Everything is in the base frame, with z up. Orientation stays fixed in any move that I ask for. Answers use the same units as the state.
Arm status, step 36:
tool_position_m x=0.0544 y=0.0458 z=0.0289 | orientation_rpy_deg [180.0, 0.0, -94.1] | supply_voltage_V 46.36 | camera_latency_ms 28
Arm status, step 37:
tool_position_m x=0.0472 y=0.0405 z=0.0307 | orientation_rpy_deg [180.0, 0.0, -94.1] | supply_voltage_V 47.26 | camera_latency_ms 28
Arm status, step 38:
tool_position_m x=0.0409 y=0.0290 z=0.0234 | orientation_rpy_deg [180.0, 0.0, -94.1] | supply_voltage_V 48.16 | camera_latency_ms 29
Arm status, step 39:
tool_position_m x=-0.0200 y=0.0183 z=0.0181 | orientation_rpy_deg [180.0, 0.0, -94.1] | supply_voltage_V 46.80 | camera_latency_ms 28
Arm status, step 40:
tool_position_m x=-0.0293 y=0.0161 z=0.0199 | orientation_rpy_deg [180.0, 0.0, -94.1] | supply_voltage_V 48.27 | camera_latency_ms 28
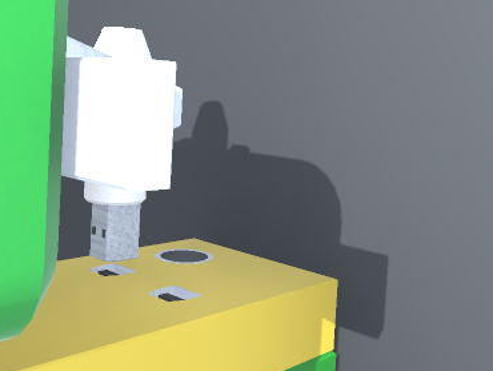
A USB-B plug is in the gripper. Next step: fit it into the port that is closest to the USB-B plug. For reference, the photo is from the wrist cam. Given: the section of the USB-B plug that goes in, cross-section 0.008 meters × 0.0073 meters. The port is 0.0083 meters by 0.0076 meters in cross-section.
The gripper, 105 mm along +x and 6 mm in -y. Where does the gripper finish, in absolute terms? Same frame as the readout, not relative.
x=0.0757 y=0.0101 z=0.0199
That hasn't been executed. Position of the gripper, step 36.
x=0.0544 y=0.0458 z=0.0289
